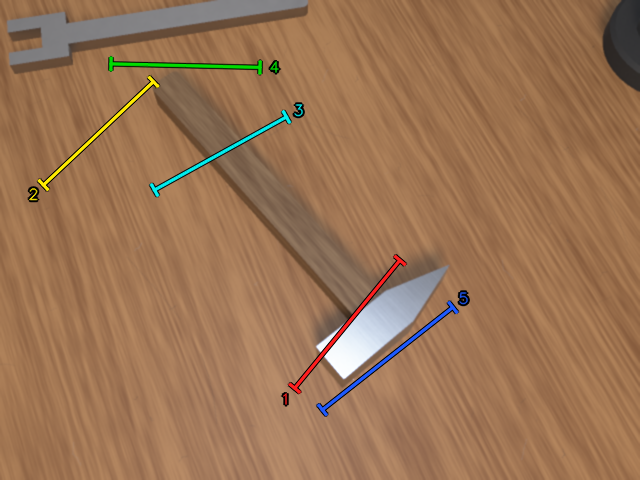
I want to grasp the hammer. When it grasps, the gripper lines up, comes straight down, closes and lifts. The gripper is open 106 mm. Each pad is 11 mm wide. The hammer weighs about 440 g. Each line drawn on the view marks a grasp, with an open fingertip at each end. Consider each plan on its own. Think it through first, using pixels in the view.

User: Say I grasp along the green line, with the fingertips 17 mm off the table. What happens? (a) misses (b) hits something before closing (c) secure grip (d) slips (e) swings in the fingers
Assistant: Open fingertips: [110, 63] and [260, 67]
Way in: clear.
Between the pads: nothing. They close 1 mm to the side of it.
Answer: a

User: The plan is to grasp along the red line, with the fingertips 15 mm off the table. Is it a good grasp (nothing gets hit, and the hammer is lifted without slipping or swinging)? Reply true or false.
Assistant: Open fingertips: [294, 388] and [399, 260]
Way in: clear.
The fingers overlap it by 10 mm from their tips.
Width at the pads: 56 mm
Once gripped, the pads press on it about 10° from head-on.
Weight: about 440 g
Center of mass: [361, 309], 16 mm horizontally from the middle of where it's gripped
The pads can hold that.
Answer: true
